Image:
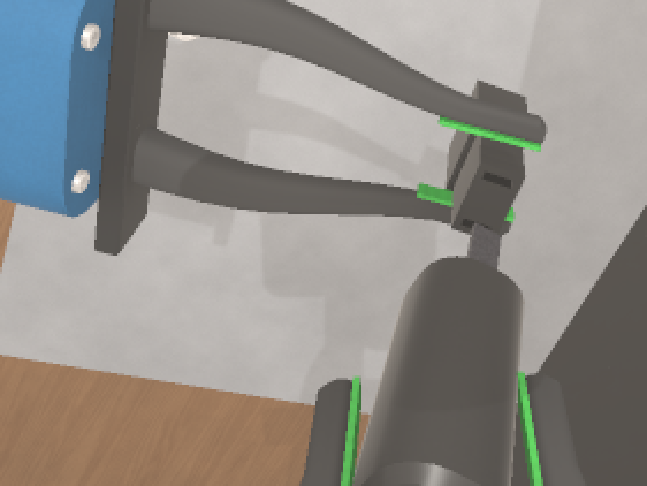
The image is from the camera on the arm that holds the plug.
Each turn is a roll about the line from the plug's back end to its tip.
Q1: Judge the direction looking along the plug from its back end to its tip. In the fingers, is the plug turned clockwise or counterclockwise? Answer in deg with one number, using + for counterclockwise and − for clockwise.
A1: -30

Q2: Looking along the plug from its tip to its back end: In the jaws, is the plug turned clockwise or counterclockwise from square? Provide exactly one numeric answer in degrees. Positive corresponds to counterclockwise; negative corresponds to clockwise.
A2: +30

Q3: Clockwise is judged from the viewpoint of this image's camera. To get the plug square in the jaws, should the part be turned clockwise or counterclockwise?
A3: counterclockwise
